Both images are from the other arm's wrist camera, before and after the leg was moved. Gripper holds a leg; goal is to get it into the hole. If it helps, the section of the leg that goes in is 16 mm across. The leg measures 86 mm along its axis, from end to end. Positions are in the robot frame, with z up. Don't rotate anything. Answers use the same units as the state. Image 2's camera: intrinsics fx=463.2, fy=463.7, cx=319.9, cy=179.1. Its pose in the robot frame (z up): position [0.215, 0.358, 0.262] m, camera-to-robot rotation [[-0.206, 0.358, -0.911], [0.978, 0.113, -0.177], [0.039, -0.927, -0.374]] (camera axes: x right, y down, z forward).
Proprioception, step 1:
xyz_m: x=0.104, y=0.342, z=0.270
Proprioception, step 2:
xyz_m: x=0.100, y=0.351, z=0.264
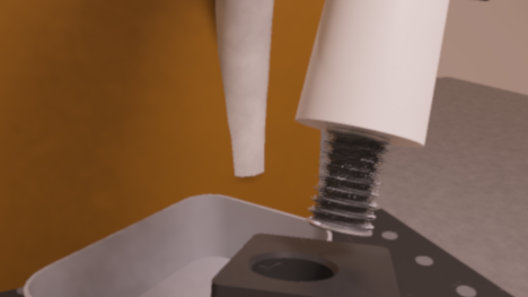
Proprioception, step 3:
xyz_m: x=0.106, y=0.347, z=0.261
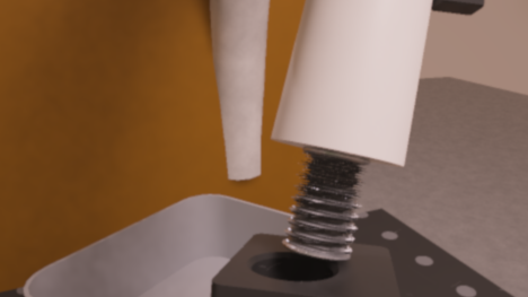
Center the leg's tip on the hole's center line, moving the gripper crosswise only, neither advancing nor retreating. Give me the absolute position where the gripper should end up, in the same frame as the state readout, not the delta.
x=0.114, y=0.344, z=0.263

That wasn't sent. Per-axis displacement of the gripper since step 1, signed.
x=0.002, y=0.005, z=-0.009

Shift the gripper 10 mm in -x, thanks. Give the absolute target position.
x=0.096, y=0.347, z=0.261
